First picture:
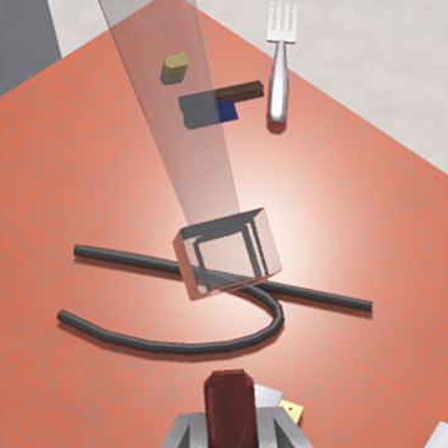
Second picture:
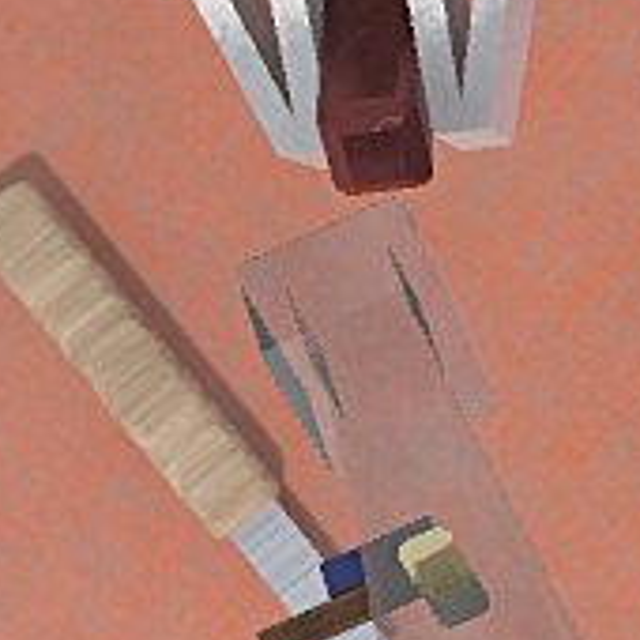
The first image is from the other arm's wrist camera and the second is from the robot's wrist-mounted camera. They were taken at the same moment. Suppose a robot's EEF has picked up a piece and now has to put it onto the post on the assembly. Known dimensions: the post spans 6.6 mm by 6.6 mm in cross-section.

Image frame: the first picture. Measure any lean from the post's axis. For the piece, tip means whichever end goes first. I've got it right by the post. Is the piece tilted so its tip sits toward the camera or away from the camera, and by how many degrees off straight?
Tip toward the camera, 7°
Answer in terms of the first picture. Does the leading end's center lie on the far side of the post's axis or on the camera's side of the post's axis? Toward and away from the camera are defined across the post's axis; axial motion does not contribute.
far side
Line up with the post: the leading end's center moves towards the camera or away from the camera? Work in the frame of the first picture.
towards
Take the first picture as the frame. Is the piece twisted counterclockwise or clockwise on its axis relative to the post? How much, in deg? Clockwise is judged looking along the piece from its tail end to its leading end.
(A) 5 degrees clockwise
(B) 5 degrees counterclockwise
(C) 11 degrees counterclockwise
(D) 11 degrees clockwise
C
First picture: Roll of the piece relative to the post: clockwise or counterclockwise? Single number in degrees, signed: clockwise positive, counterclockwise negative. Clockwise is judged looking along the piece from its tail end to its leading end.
-11
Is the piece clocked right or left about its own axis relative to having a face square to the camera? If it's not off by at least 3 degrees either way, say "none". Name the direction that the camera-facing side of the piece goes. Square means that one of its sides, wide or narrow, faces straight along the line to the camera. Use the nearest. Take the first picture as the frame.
right
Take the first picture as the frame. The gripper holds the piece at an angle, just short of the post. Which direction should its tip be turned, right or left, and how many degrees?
Left, 13 degrees
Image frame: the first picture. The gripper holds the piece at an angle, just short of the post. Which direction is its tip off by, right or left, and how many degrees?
Right, 13 degrees
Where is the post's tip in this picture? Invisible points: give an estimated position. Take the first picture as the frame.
(227, 371)
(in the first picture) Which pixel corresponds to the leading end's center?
(235, 286)
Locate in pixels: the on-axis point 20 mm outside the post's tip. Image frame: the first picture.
(216, 216)
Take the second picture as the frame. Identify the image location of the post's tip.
(374, 158)
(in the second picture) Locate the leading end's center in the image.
(352, 294)
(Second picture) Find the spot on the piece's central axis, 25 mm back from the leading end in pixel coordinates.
(450, 571)
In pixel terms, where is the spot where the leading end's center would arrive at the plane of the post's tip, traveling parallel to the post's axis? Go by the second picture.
(356, 198)
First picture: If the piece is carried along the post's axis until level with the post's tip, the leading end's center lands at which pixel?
(241, 367)
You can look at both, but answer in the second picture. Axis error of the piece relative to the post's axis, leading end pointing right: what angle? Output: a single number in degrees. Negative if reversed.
-14
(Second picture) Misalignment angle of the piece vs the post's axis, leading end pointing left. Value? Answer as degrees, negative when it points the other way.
14
